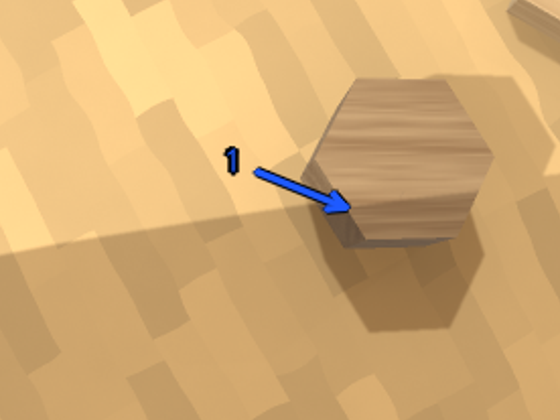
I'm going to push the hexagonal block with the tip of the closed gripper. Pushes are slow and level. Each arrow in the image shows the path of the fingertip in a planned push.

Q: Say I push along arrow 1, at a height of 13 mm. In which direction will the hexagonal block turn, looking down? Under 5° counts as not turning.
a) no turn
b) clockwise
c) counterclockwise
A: c
